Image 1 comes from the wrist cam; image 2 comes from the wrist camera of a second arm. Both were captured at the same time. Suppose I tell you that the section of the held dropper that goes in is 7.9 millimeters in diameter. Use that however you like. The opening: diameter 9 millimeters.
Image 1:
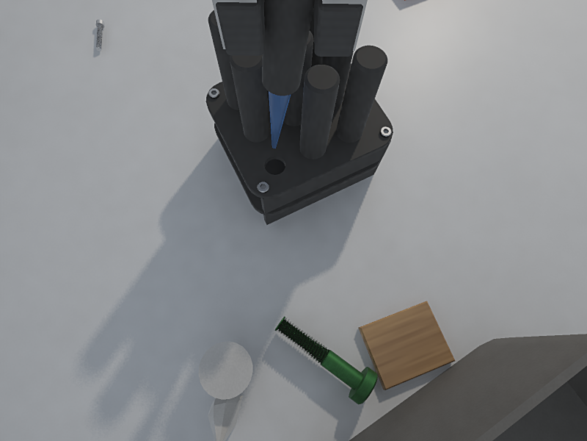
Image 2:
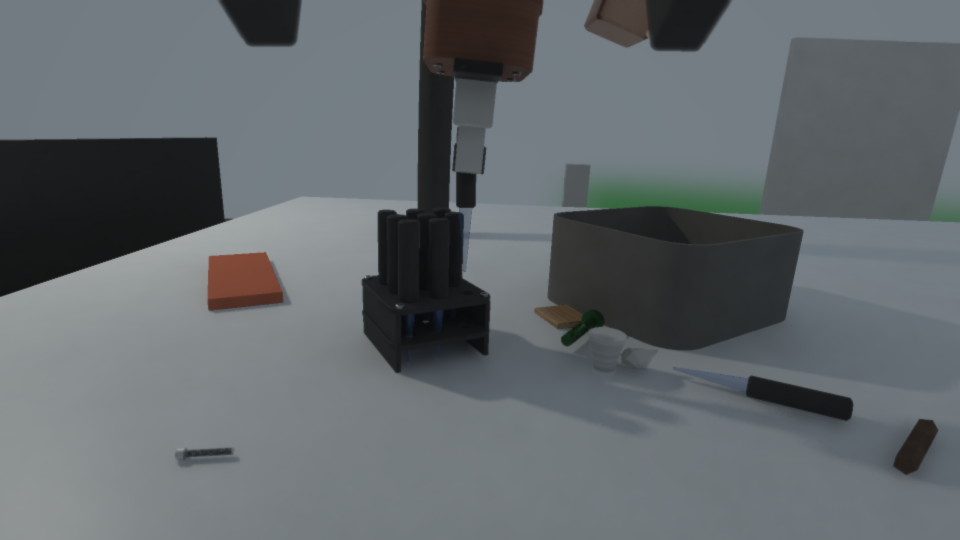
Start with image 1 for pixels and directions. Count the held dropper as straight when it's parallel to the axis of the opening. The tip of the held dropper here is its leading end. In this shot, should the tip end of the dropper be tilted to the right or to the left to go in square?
It should be tilted to the right.
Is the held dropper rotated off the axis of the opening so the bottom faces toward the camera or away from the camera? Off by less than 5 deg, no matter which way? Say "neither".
neither
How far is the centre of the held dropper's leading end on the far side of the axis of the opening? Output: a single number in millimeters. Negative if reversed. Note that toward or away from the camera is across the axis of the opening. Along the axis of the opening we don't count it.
+1.3
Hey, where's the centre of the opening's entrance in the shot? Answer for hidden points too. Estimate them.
(275, 165)
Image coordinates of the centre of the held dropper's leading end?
(274, 146)
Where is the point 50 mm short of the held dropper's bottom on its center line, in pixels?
(284, 51)
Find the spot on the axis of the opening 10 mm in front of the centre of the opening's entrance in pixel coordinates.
(274, 153)
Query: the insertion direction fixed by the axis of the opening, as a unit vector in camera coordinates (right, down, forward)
[-0.02, 0.32, 0.95]
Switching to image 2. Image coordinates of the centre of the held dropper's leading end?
(464, 271)
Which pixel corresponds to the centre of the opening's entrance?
(466, 293)
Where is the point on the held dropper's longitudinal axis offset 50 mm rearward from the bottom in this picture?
(466, 186)
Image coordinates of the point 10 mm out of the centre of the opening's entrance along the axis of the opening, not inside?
(466, 277)
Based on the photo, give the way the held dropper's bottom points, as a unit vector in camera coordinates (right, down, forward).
[-0.02, 0.98, 0.18]
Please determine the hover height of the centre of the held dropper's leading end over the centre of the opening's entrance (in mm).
13.3 mm
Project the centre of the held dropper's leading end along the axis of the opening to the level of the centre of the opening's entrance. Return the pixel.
(463, 292)
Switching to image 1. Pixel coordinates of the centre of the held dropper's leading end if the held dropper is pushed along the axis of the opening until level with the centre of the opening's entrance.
(274, 162)
